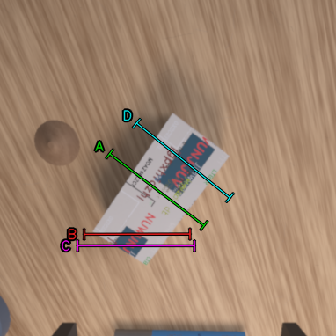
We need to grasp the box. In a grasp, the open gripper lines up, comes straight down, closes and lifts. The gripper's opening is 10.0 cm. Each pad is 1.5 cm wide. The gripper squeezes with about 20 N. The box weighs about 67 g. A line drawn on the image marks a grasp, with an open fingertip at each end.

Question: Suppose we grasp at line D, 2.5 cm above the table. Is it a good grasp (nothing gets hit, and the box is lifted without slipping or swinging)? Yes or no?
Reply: Yes
